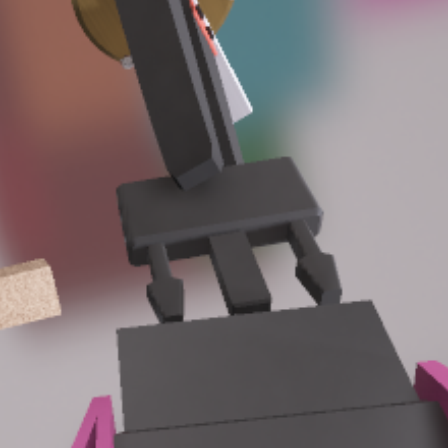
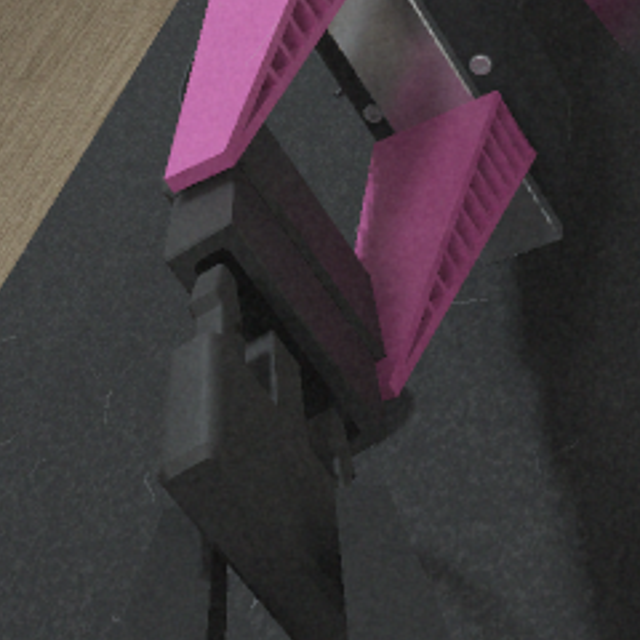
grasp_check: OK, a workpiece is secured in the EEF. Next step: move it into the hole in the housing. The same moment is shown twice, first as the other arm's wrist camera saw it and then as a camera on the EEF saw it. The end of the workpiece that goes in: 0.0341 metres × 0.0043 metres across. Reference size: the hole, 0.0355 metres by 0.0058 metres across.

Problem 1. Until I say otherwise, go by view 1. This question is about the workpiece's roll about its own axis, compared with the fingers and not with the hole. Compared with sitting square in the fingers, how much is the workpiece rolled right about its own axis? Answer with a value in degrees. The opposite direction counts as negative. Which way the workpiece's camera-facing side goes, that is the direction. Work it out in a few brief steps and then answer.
Across its leading end, its midline runs from (163, 325) to (341, 297)
Square in the fingers, that would run from (174, 350) to (337, 269)
So it's rolled about 26° right
Final answer: 26
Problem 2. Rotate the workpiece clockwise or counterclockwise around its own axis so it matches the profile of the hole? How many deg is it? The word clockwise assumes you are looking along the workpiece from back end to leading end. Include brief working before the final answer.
Across its leading end, its midline runs from (163, 325) to (341, 297)
Matched to the hole, that would run from (163, 325) to (341, 298)
So it's rolled about 0°
Final answer: 0°
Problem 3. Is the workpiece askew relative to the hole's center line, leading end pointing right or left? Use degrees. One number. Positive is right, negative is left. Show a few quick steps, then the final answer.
Leading end at (252, 311)
30 mm back along its center line: (214, 210)
If it were straight, that would be at (222, 209)
The difference has a component of 8.4 px left
At about 5.03 px/mm, that's 8.4 / 5.03 = 1.7 mm
Its back end leans asin(1.7 / 30) = 3° that way, so its leading end points right
Final answer: 3
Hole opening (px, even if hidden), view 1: (240, 336)
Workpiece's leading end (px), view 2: (272, 353)
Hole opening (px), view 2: (279, 352)
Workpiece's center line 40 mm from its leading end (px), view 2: (288, 588)
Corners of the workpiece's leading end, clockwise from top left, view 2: (194, 278), (222, 261), (344, 423), (318, 438)
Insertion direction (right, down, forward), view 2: [0.00, -0.28, 0.96]
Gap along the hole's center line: 4.7 mm
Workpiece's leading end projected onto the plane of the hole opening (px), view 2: (271, 334)
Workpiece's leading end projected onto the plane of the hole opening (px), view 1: (257, 331)
